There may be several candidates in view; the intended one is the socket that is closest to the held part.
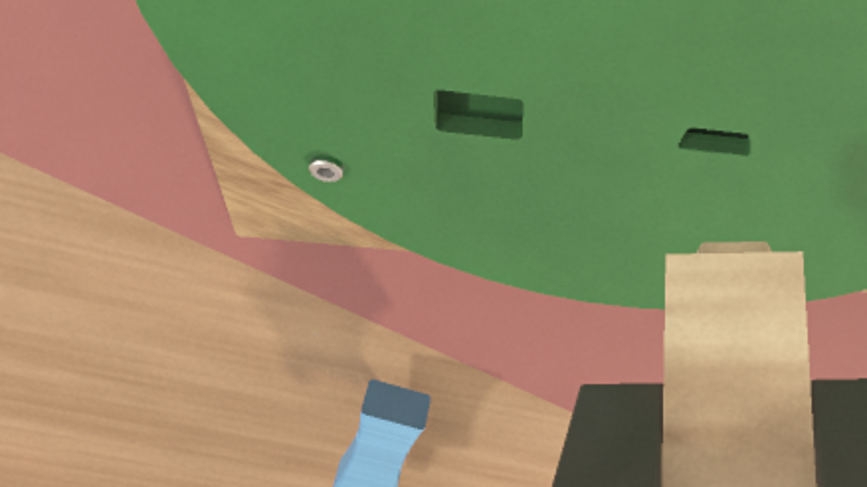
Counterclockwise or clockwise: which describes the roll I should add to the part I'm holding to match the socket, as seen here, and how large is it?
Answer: Clockwise, 11°.
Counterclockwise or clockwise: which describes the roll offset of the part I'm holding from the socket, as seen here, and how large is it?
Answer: Counterclockwise, 11°.
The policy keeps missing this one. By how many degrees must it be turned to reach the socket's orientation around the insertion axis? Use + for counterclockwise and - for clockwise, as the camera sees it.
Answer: -11°
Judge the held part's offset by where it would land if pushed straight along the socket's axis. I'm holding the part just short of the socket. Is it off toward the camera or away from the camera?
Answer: It's off toward the camera.
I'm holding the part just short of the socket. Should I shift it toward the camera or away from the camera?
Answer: I should shift it away from the camera.
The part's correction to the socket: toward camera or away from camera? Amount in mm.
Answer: Away from camera, 9 mm.
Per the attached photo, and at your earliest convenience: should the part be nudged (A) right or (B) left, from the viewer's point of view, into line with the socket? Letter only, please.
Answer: B
